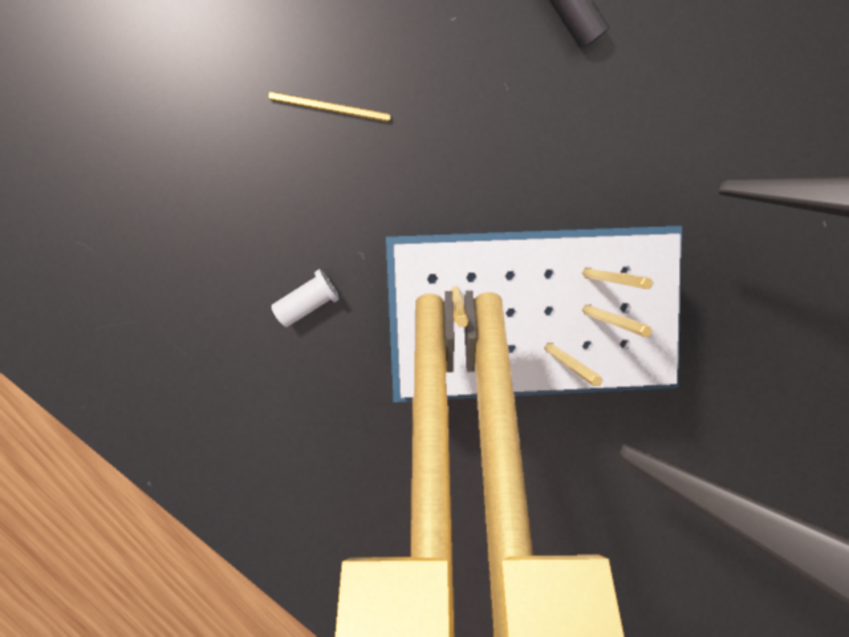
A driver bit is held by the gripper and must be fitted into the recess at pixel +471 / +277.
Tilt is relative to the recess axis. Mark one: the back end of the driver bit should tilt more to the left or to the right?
right
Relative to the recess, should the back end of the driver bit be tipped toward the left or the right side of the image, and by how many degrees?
Toward the right side, 4 degrees
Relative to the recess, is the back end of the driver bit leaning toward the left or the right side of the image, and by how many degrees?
Toward the left side, 4 degrees
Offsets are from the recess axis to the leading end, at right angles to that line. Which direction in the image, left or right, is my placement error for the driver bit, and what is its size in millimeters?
Left, 5 mm
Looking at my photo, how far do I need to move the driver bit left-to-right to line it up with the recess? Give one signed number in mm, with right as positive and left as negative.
+5 mm
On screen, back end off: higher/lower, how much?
Lower, 4°
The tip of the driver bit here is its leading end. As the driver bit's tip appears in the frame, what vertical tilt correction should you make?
Tip tilted down
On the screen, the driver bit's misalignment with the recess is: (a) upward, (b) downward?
(b) downward
